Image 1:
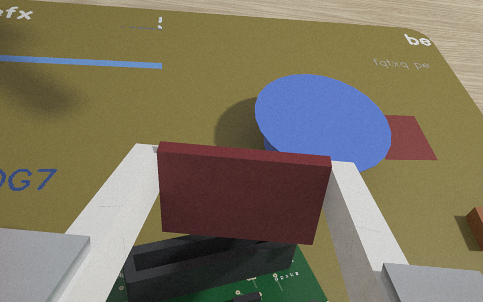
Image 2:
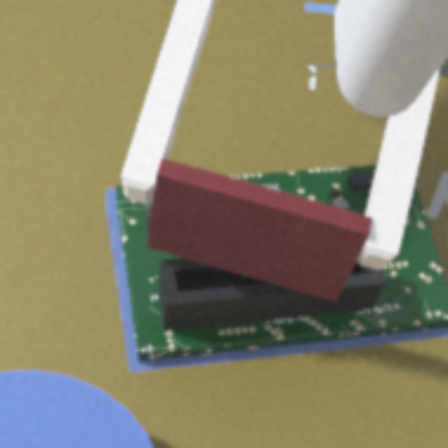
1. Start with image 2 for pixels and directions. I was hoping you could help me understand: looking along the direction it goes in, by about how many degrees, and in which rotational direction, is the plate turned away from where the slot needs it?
23° clockwise
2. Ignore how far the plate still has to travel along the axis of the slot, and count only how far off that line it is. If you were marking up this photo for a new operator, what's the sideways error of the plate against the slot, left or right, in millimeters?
Left, 9 mm
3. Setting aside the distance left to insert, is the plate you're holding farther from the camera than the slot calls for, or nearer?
Nearer
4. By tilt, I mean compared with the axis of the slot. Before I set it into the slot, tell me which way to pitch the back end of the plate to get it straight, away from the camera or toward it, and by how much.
Away from the camera by 2°
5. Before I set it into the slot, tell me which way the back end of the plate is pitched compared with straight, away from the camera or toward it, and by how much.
Toward the camera by 2°
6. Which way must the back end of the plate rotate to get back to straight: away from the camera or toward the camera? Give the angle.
Away from the camera, 2°
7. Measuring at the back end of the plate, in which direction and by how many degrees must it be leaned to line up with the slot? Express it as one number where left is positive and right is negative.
+2°
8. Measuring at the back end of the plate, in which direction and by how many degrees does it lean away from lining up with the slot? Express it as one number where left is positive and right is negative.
-2°
